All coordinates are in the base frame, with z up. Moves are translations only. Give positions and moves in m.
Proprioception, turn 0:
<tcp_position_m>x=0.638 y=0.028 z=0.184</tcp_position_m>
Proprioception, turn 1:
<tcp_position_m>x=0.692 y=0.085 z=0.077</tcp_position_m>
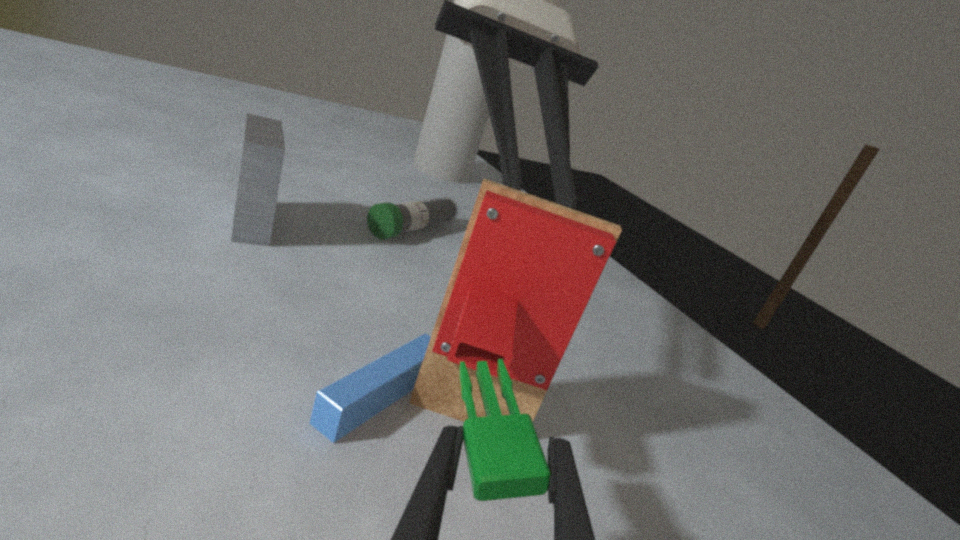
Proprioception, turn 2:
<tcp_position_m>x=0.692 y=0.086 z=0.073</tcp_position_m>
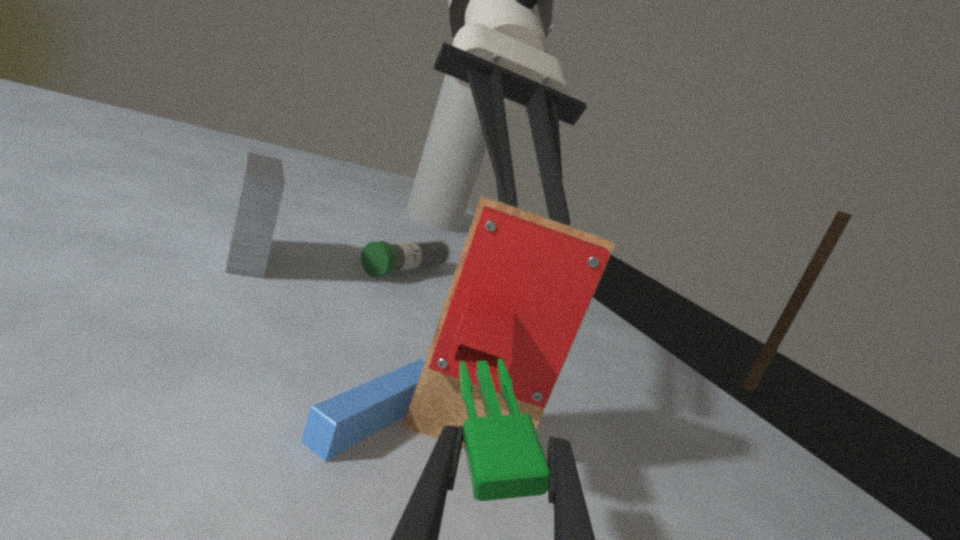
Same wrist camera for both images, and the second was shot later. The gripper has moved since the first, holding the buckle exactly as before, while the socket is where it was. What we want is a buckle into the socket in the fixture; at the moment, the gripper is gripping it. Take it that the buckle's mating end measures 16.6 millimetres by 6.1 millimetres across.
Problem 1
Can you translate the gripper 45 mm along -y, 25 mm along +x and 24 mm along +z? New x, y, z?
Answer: x=0.717 y=0.041 z=0.097
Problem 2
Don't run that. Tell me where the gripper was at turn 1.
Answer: x=0.692 y=0.085 z=0.077
